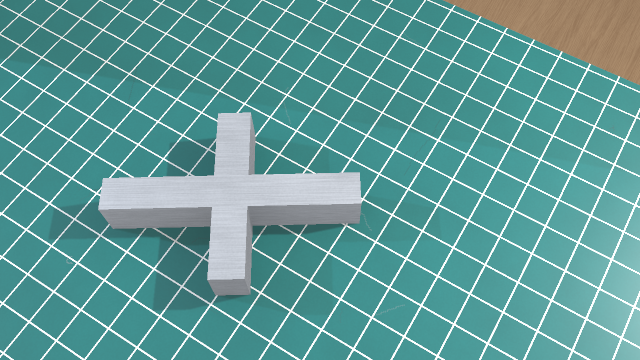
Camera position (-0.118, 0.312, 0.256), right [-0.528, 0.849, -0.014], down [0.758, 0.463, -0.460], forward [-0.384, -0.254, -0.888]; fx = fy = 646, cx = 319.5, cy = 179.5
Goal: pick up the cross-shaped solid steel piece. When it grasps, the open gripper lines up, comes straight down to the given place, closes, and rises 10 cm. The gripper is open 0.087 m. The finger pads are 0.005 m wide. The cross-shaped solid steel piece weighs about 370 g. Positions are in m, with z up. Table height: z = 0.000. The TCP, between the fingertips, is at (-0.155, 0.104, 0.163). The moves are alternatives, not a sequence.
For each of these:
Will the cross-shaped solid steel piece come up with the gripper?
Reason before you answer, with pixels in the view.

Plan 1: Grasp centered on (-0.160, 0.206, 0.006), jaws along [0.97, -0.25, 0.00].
Open fingertips: (73, 337) and (243, 197)
Their height above the table: 0.006 m
Way in: a finger hits the cross-shaped solid steel piece at (247, 175).
Answer: No.

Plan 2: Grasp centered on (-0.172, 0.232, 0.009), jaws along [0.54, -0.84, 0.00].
Open fingertips: (124, 269) and (340, 265)
Their height above the table: 0.009 m
Way in: clear.
The fingers overlap it by 0.011 m from their tips.
Width at the pads: 0.013 m
Once gripped, the pads press on it head-on.
Weight: about 370 g
Center of mass: (233, 201), 0.029 m horizontally from the middle of where it's gripped
The pads can hold that.
Answer: Yes.
